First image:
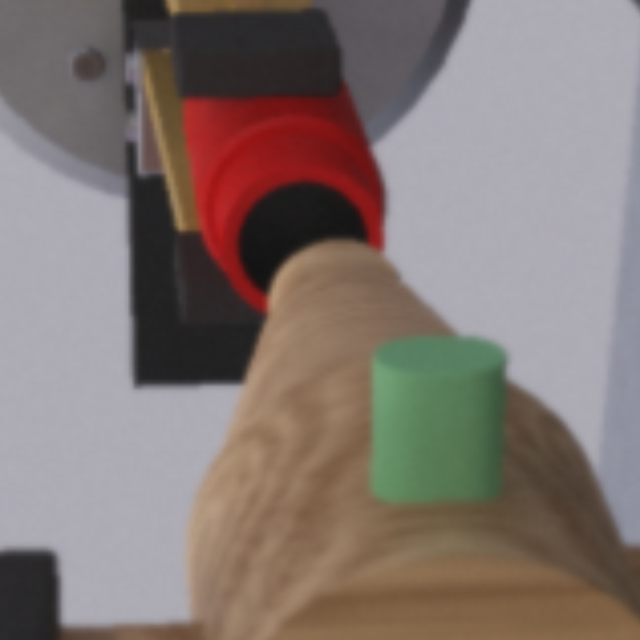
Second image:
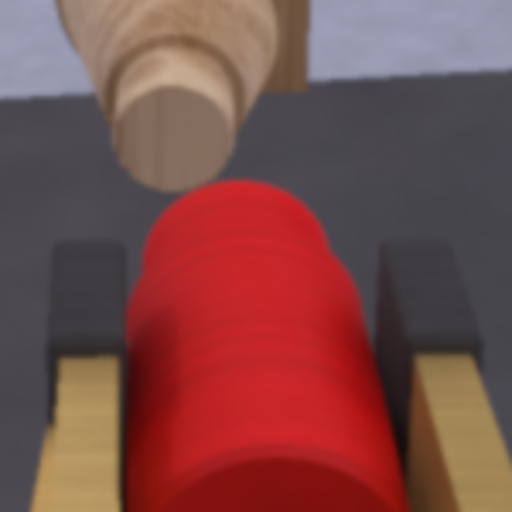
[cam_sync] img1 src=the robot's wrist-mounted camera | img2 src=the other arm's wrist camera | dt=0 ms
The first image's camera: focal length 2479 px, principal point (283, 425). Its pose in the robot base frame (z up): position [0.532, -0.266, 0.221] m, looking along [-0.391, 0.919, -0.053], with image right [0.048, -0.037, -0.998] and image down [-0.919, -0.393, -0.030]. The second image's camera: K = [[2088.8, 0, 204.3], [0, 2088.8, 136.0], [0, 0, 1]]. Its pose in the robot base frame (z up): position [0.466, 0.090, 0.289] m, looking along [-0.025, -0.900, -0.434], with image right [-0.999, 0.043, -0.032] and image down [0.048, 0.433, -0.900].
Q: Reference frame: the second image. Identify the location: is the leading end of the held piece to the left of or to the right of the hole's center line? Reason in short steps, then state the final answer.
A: Tip at (173, 138), hole at (236, 266)
Gap along the axis ≈ 26.5 mm
Pushed straight in, it lands at (182, 270)
Its miss has a component of 54.1 px to the left
Scale that way ≈ 12.68 px/mm
Offset = 54.1 / 12.68 = 4.3 mm
So: left
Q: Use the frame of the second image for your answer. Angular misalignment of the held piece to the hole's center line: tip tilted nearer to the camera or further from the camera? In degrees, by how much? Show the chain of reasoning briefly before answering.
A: Tip at (173, 138)
30 mm back along its center line: (178, 23)
If it were straight, that would be at (165, 25)
The difference has a component of 0.8 px nearer to the camera
At about 9.07 px/mm, that's 0.8 / 9.07 = 0.1 mm
Its rear end leans asin(0.1 / 30) = 0° that way
So: 0 degrees
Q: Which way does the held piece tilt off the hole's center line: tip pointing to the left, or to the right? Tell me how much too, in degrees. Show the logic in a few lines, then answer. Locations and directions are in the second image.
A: Tip at (173, 138)
30 mm back along its center line: (178, 23)
If it were straight, that would be at (165, 25)
The difference has a component of 13.4 px to the right
At about 9.64 px/mm, that's 13.4 / 9.64 = 1.4 mm
Its rear end leans asin(1.4 / 30) = 3° that way, so its tip points to the left
So: left, 3 degrees
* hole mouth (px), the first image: (303, 244)
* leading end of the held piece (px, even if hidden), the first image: (337, 301)
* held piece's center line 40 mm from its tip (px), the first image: (395, 542)
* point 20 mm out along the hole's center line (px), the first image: (324, 323)
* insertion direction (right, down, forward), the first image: [-0.08, -0.39, 0.92]
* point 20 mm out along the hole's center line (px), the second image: (223, 164)
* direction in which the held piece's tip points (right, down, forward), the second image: [0.00, 0.40, -0.92]
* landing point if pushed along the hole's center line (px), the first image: (307, 198)
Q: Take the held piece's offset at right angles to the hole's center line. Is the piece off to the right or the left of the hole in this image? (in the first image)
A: The right
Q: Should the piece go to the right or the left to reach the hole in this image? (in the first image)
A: The left
